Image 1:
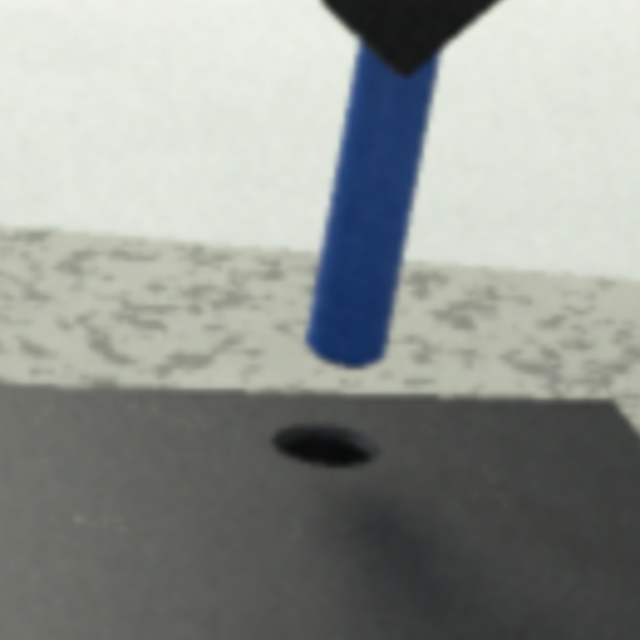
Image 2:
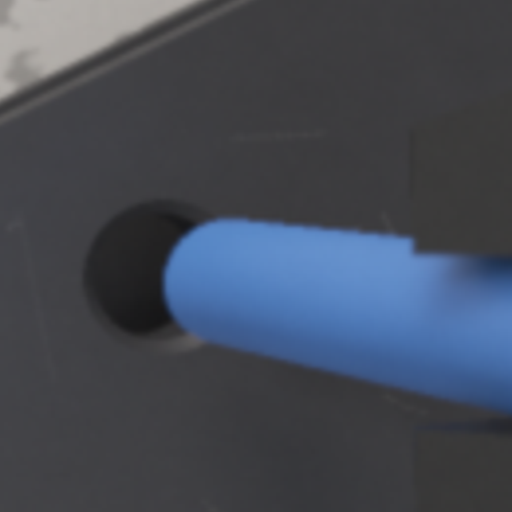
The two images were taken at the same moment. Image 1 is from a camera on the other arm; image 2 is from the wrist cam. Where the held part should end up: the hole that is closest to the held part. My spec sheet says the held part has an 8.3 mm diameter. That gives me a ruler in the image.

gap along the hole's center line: 9.9 mm
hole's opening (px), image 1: [326, 445]

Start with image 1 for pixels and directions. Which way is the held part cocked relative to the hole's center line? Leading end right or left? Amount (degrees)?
left, 4°

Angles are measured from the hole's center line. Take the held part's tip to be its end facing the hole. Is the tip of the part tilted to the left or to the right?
The tip is tilted to the left.
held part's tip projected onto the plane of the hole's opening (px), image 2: [175, 275]
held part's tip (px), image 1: [343, 355]
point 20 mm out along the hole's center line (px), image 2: [259, 288]

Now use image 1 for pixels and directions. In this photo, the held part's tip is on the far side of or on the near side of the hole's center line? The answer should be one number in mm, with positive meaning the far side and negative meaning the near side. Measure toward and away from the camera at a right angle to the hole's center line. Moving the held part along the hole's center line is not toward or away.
-0.1

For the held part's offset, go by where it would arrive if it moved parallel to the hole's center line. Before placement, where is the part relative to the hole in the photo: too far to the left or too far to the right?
It's too far to the right.

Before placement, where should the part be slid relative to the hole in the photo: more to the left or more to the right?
It should be slid more to the left.
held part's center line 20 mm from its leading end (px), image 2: [365, 305]
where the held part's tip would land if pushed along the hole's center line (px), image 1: [334, 447]
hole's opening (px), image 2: [162, 277]
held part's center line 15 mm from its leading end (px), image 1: [368, 217]
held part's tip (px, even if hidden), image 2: [221, 281]

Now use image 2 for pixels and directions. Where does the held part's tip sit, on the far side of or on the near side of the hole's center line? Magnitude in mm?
far side, 0.9 mm

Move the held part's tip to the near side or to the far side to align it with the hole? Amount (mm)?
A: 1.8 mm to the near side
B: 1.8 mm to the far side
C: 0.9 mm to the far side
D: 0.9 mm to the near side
D

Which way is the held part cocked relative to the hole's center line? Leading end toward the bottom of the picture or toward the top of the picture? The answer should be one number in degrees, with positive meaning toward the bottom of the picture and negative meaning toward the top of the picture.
-1
